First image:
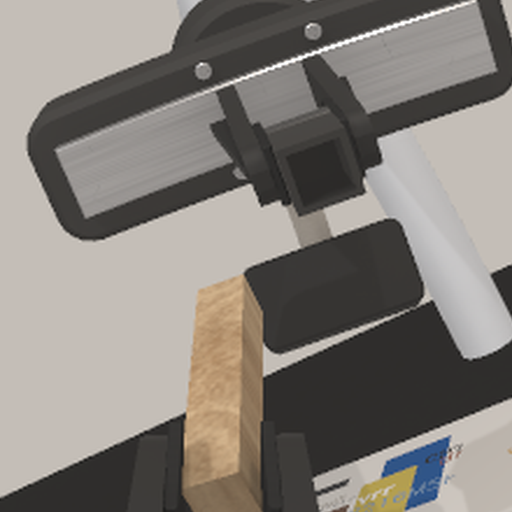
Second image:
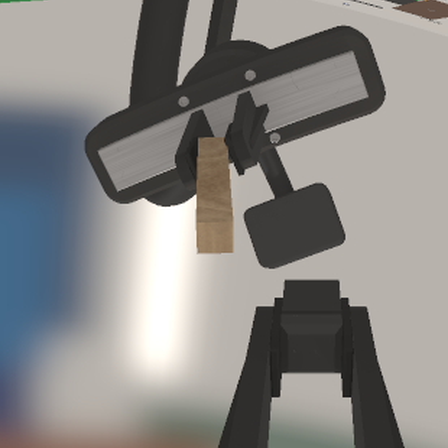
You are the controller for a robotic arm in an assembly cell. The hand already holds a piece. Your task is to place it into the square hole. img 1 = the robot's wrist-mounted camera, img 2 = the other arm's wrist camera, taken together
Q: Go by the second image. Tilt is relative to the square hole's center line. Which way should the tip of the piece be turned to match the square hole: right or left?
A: Left
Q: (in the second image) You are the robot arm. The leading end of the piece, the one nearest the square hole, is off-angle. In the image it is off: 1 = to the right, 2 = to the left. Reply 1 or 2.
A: 1
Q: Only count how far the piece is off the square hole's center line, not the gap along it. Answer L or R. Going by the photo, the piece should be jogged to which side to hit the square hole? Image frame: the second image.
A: R
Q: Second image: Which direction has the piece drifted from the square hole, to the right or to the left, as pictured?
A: It has drifted to the left.
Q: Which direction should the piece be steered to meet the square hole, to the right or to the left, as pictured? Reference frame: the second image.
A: It should be steered to the right.
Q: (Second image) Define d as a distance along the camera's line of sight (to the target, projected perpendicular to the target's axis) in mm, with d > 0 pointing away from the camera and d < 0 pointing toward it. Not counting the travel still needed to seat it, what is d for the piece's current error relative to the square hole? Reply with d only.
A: -14
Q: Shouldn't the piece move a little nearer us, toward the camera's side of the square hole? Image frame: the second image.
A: No
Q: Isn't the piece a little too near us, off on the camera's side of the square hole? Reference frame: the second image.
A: Yes
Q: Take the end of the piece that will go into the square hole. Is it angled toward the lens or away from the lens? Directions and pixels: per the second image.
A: Away from the lens
